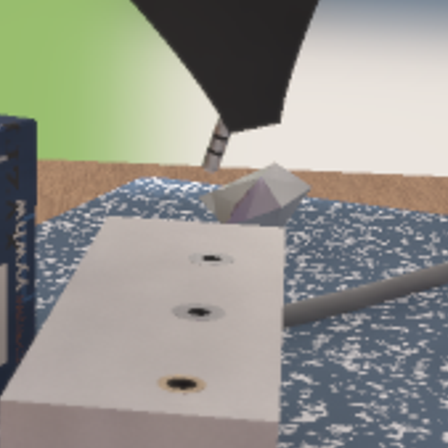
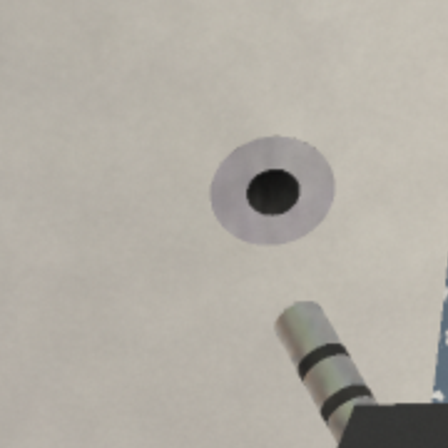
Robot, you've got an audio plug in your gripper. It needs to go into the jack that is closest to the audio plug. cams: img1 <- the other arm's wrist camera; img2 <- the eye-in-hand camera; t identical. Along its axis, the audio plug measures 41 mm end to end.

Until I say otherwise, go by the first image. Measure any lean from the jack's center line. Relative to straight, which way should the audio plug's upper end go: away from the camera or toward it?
Its upper end should go away from the camera.
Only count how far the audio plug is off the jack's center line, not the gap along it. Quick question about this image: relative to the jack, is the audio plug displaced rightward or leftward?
It's displaced leftward.
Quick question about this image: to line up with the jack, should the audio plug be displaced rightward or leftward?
It should be displaced rightward.
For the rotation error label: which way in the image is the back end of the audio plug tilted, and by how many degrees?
Right, 15°
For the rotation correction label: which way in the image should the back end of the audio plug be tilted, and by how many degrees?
Left, 15°
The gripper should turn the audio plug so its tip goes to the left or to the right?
So the tip goes to the right.
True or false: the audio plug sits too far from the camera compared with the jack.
True
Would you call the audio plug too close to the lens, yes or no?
No
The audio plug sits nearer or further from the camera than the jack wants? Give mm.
Further, 1.8 mm.
